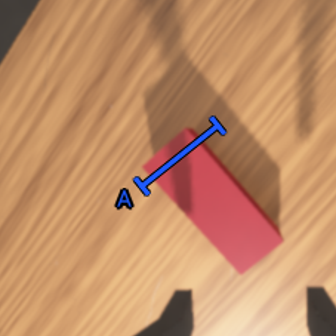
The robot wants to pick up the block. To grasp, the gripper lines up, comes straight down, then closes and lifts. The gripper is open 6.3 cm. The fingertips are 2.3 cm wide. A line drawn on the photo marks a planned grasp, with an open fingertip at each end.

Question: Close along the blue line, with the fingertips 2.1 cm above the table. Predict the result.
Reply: It's held firmly, and lifts cleanly.
